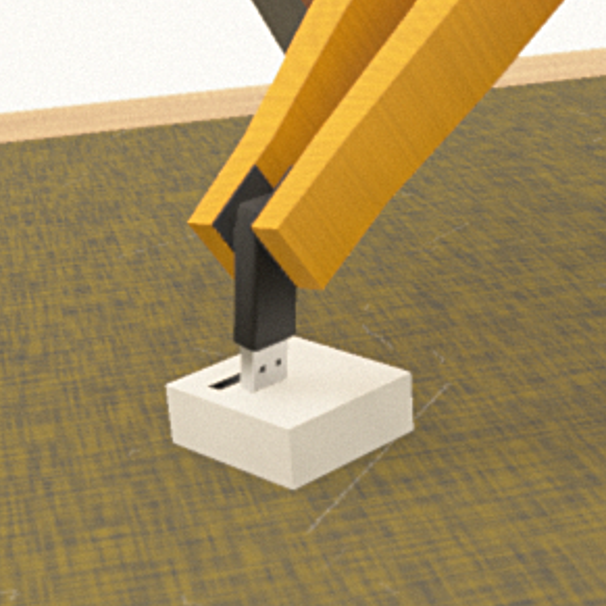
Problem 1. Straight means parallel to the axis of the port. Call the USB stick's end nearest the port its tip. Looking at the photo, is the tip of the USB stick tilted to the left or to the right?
To the left.
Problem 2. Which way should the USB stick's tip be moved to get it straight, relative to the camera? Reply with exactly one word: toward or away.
toward
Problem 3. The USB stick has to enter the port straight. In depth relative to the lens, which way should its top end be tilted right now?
Away from the lens
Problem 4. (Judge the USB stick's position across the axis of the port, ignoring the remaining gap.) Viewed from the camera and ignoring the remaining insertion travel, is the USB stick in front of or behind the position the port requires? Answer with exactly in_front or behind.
in_front
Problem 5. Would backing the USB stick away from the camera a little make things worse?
No
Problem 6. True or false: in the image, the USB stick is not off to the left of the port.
True
